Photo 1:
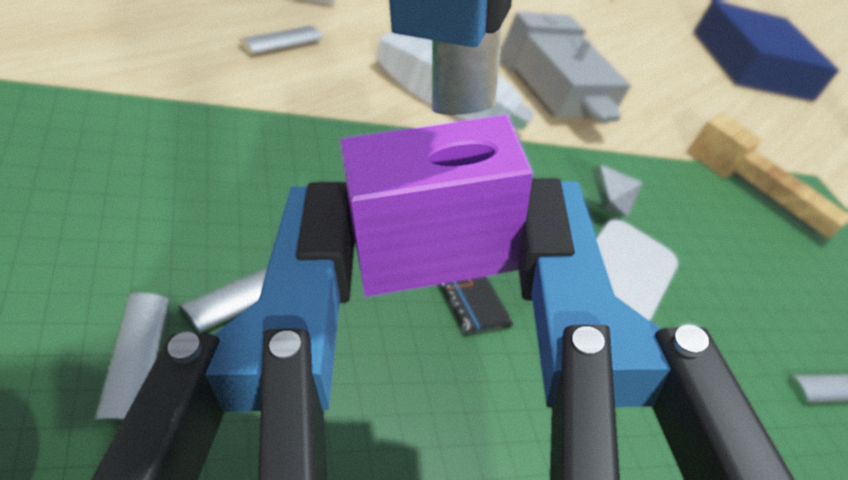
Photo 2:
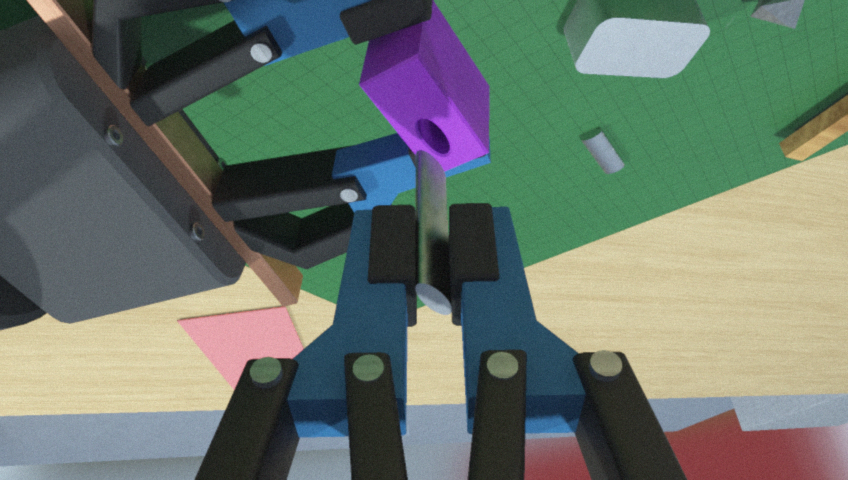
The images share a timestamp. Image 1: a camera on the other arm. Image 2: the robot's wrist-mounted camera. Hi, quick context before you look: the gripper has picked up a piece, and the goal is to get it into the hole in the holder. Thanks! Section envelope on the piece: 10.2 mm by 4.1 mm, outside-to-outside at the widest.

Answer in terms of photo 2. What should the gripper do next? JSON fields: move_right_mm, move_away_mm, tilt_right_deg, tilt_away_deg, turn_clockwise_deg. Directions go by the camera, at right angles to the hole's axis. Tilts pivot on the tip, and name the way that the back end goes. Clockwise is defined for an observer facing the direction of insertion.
{"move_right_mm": 0.1, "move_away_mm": 0.1, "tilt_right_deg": -4, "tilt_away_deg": 2, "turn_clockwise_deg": 0}
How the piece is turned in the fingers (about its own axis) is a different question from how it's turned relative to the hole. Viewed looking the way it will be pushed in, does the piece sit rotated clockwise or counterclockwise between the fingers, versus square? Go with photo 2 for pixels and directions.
counterclockwise
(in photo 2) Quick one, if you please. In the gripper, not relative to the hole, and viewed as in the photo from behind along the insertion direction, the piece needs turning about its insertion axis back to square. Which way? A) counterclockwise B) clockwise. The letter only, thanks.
B
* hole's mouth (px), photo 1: x=462, y=153
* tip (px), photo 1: x=464, y=106
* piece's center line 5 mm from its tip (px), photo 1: x=465, y=78
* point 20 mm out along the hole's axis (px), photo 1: x=466, y=49
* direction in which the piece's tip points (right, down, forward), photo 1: [0.01, 0.70, 0.71]
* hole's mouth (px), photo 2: x=433, y=137
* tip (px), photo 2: x=430, y=166
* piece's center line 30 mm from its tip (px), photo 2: x=433, y=273
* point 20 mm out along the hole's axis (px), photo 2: x=428, y=200
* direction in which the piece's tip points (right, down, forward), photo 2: [-0.01, -0.72, 0.69]
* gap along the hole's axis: 9.7 mm
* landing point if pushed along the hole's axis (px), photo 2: x=433, y=137
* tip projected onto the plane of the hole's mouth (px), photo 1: x=462, y=153
